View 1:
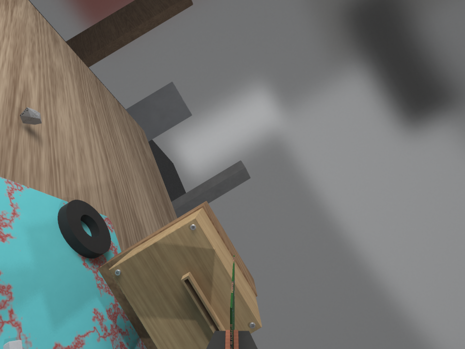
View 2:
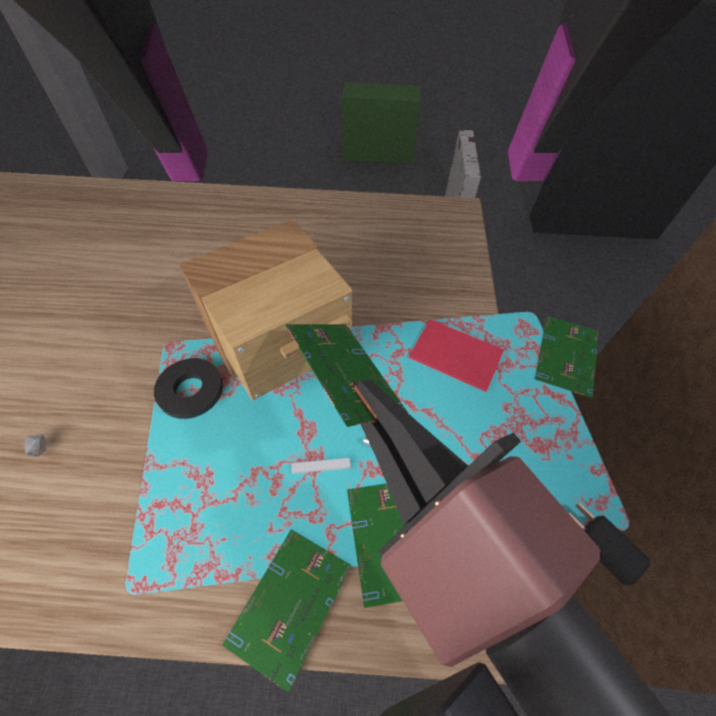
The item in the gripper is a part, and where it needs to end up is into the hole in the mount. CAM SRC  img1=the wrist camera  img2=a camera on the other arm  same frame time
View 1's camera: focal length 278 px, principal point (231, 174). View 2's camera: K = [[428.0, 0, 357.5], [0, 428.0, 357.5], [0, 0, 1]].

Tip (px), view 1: (234, 293)
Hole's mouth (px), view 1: (205, 312)
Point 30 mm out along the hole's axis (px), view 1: (201, 336)
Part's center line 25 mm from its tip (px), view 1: (233, 308)
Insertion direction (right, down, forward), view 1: [-0.01, -0.02, 1.00]
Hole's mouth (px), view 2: (319, 339)
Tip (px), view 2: (317, 324)
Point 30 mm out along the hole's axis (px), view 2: (340, 367)
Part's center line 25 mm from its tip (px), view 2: (333, 349)
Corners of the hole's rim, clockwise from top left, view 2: (287, 354), (350, 323), (350, 325), (287, 357)
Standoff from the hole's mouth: 4.4 mm
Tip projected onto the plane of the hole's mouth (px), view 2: (314, 320)
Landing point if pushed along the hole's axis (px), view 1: (234, 290)

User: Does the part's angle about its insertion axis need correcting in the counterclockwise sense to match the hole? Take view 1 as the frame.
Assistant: Yes.

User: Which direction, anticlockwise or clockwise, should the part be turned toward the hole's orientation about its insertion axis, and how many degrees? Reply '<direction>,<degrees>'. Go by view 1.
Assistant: anticlockwise,31

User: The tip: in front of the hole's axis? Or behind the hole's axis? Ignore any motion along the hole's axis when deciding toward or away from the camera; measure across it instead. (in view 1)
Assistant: In front

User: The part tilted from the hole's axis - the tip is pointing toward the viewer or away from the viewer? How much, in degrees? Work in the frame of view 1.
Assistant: Away, 3°

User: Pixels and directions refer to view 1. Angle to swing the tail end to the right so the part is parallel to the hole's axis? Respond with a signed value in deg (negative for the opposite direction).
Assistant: +2

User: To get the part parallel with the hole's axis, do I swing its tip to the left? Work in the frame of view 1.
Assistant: Yes

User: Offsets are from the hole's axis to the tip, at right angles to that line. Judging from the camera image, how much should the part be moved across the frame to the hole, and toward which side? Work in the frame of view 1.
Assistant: 19.5 mm toward the left

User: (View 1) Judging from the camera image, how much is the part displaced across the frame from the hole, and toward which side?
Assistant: 19.5 mm toward the right

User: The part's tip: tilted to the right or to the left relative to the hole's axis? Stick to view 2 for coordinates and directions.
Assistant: Right

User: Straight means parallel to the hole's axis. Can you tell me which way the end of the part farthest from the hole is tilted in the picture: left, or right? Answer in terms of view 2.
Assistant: Left

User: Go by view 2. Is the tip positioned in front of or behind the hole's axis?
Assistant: In front
